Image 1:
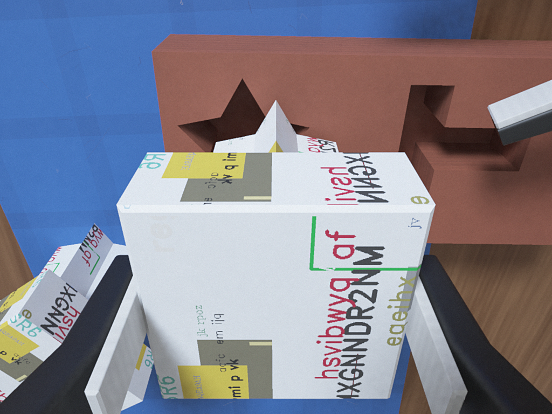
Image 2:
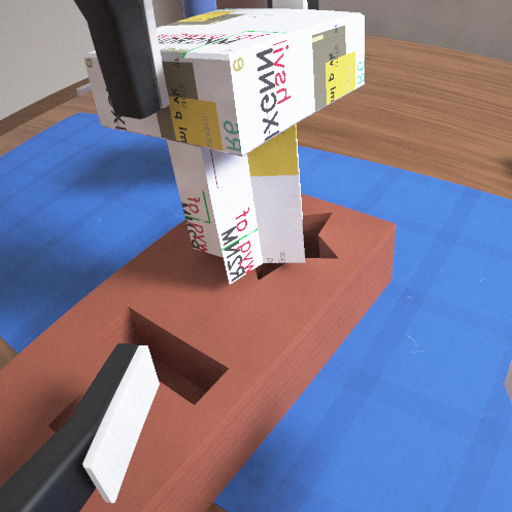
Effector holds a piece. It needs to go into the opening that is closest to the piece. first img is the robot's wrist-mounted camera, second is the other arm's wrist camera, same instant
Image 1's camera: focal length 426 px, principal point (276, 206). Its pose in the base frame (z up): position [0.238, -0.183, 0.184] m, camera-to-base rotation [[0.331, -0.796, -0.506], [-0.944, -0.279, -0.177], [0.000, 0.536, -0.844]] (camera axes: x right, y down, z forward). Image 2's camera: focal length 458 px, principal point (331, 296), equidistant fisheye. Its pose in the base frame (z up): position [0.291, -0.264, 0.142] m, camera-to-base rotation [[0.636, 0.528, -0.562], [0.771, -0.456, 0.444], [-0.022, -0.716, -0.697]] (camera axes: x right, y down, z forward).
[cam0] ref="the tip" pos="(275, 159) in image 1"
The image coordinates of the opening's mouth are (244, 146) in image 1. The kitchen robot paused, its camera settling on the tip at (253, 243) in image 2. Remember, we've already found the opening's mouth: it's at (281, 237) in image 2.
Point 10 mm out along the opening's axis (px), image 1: (242, 158)
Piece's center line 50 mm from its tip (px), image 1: (275, 245)
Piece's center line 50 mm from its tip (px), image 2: (233, 109)
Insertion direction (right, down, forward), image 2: [0.02, 0.72, 0.70]
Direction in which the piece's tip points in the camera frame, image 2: [0.02, 0.72, 0.70]
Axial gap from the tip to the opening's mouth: 3.6 mm
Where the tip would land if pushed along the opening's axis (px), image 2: (254, 251)
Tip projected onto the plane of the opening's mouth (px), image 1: (275, 155)
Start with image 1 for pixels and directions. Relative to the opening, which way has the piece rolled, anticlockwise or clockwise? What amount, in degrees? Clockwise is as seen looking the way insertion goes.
Anticlockwise, 1.0 degrees
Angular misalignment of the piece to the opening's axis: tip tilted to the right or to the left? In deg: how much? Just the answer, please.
0.0 degrees
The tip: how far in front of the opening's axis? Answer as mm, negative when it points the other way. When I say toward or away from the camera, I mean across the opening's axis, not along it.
-2.7
